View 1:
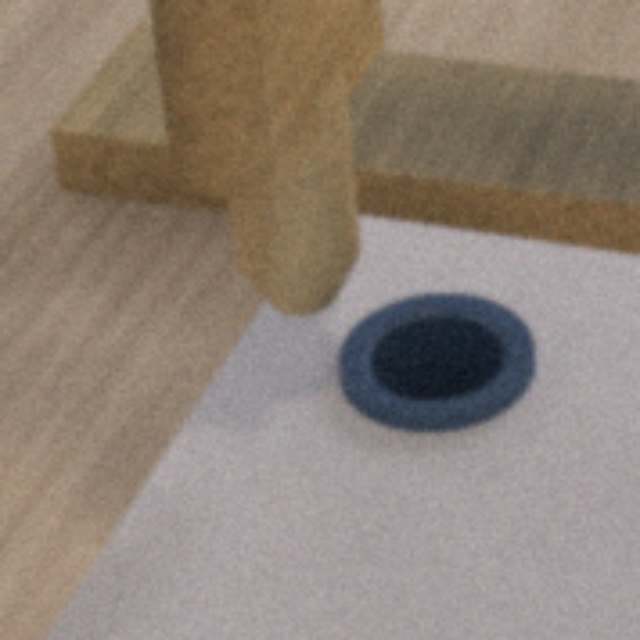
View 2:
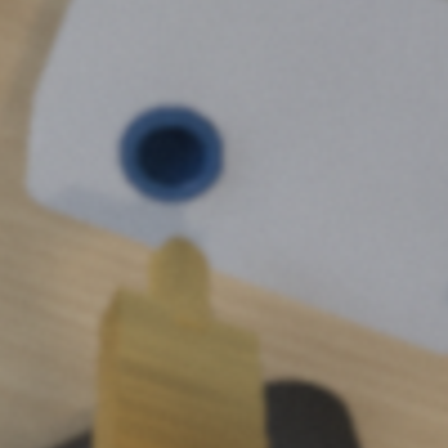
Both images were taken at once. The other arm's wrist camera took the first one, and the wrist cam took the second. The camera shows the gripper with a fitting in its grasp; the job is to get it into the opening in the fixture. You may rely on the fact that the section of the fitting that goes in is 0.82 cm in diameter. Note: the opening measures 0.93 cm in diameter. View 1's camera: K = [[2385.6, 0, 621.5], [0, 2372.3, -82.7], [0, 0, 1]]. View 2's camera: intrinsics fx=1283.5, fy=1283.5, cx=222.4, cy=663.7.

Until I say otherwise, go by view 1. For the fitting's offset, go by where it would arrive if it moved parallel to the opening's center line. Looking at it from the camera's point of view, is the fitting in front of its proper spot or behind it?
front

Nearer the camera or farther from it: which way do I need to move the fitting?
Farther from it.

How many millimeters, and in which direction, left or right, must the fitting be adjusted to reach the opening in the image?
8.6 mm, right

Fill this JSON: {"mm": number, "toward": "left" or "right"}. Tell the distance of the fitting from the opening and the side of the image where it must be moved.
{"mm": 8.6, "toward": "right"}
